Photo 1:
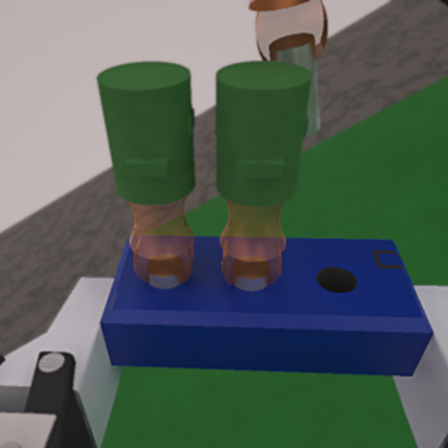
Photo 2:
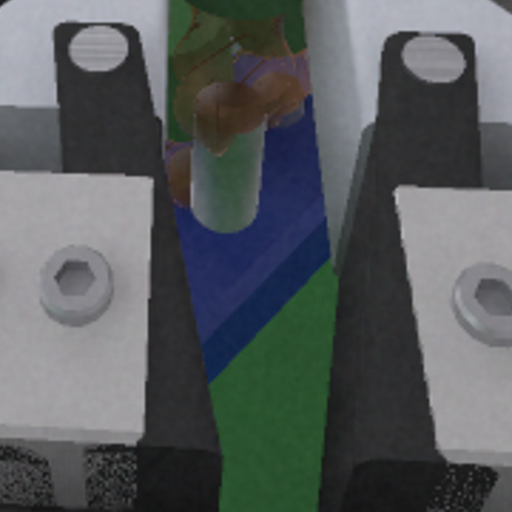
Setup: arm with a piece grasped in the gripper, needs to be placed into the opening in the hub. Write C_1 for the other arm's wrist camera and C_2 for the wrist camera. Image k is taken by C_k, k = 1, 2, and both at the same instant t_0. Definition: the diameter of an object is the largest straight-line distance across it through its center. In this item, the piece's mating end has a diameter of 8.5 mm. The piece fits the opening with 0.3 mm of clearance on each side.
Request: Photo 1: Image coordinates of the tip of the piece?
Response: (299, 130)
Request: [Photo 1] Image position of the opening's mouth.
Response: (336, 279)
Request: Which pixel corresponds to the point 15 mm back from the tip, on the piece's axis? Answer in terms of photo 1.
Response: (292, 55)
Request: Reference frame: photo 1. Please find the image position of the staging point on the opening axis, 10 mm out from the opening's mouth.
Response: (345, 243)
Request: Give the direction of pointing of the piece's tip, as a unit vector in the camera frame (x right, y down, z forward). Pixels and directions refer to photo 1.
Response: [0.23, 0.69, 0.68]
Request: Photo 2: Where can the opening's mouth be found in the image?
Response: (106, 263)
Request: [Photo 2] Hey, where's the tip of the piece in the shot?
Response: (223, 206)
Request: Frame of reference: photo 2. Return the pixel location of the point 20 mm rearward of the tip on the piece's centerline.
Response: (231, 91)
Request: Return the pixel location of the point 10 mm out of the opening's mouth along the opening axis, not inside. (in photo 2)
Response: (96, 230)
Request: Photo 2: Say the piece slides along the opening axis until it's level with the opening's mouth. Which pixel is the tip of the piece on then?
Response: (236, 298)
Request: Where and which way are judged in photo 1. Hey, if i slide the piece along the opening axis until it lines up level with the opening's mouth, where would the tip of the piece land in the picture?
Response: (286, 233)
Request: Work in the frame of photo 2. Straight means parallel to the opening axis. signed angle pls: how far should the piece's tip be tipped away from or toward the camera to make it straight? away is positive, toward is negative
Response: +9°
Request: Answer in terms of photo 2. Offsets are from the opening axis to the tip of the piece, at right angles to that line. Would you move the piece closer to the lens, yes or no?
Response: No
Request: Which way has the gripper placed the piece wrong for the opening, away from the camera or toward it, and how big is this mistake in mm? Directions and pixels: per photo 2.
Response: Toward the camera, 10 mm.
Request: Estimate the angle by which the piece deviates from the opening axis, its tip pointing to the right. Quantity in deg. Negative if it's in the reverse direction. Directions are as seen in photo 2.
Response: -9
